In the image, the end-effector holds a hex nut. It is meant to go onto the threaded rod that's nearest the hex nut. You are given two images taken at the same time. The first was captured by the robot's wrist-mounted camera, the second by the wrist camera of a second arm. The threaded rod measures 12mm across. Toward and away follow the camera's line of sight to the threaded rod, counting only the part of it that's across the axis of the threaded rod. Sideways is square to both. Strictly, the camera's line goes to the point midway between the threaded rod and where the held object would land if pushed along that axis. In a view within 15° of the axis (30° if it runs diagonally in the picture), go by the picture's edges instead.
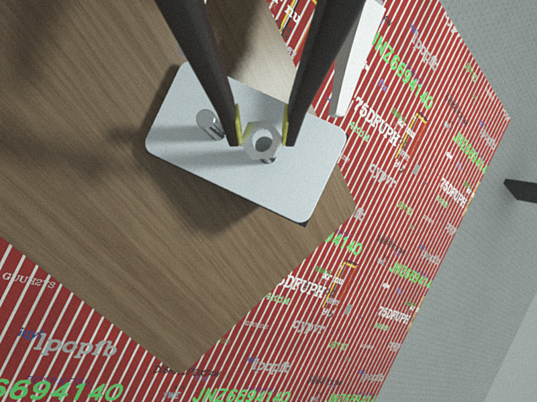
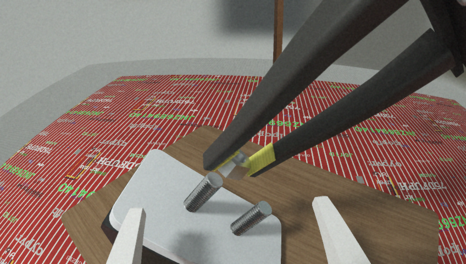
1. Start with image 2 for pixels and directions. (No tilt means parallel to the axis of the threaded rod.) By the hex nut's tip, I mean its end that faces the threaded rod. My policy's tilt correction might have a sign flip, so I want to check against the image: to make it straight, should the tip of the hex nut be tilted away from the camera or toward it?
The tip should be tilted away from the camera.
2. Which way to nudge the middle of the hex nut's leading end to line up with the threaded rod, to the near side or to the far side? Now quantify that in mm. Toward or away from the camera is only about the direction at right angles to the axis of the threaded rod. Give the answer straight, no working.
0 mm
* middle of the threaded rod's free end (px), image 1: (264, 145)
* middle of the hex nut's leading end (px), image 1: (263, 140)
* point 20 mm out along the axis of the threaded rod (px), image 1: (262, 138)
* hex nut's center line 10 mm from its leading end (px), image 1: (260, 140)
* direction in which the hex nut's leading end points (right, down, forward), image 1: [0.11, -0.15, 0.98]
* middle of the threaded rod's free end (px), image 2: (215, 179)
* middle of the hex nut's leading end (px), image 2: (226, 167)
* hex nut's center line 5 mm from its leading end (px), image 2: (231, 161)
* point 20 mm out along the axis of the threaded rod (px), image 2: (233, 159)
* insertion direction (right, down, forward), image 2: [-0.55, 0.67, 0.50]
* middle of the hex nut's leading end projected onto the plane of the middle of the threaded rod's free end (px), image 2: (215, 179)
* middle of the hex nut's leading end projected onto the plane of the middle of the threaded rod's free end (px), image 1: (264, 145)
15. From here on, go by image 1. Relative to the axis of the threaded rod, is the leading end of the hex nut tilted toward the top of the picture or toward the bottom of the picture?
up
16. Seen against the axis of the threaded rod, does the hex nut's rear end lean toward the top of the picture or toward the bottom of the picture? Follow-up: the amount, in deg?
10° down
